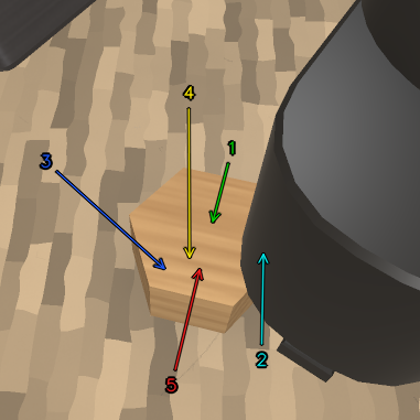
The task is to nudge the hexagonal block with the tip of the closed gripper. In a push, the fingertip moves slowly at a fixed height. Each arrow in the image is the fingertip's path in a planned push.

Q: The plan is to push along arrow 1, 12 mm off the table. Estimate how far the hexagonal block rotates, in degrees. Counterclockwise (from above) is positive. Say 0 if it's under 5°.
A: 0
